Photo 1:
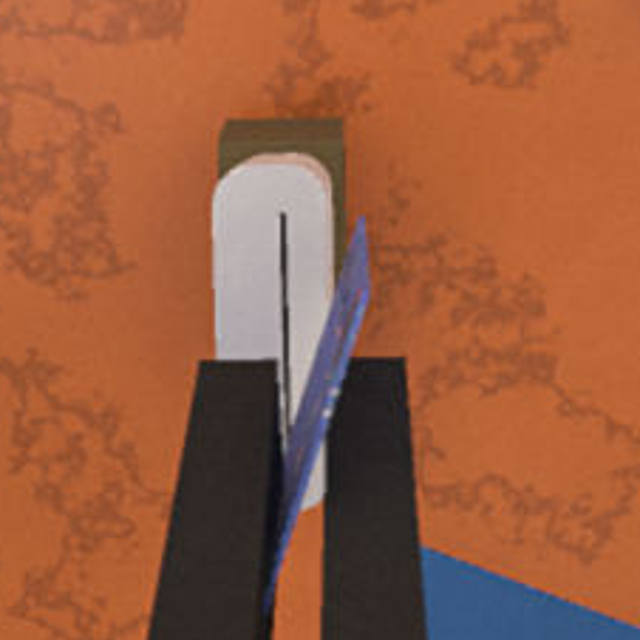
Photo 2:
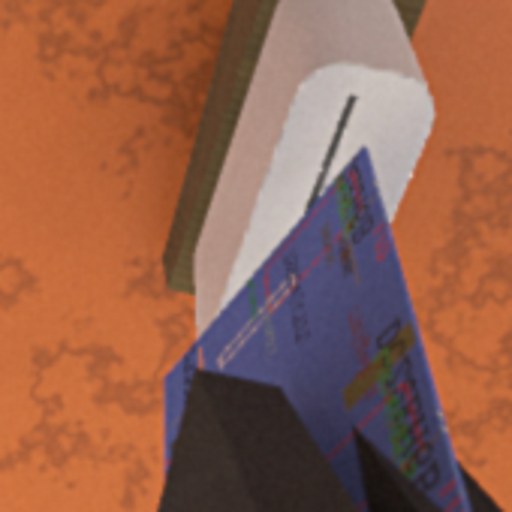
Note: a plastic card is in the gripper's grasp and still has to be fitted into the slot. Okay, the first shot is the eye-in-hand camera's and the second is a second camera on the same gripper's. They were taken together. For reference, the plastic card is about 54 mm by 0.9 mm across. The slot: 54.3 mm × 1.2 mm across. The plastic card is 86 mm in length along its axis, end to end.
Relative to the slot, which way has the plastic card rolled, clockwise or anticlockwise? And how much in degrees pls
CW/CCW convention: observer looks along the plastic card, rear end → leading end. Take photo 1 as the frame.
Clockwise, 19°
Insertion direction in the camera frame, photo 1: [-0.01, -0.07, 1.00]
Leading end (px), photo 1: (318,351)
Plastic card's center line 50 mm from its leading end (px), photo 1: (308,423)
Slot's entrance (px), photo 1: (285,351)
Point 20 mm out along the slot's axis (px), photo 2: (309,306)
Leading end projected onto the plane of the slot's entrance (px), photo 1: (320,340)
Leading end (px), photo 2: (259,269)
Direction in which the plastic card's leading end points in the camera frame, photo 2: [0.08, -0.56, 0.83]
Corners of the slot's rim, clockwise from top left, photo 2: (347,101), (354,103), (255,359), (248,358)
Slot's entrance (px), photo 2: (298,239)

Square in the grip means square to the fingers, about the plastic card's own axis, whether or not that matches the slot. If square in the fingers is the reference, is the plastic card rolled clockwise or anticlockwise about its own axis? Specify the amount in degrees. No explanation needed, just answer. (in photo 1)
Clockwise, 19°

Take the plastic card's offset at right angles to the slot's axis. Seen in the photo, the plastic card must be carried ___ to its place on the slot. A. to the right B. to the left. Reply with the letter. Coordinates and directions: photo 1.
B
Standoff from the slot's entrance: 9 mm

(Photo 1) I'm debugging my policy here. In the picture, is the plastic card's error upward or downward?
Upward
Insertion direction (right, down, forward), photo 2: [0.08, -0.56, 0.83]
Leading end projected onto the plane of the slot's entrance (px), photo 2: (256,240)
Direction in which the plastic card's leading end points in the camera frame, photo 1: [-0.01, -0.07, 1.00]
